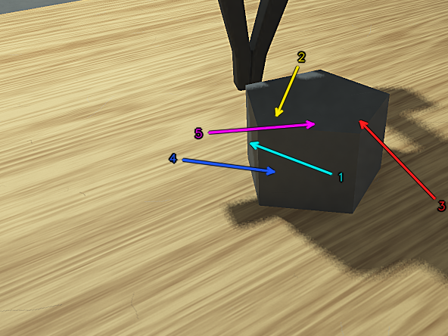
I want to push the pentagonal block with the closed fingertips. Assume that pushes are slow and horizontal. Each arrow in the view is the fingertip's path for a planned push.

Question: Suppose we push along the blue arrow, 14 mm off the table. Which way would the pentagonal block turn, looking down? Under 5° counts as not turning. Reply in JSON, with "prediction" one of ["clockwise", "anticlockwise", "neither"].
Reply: {"prediction": "anticlockwise"}
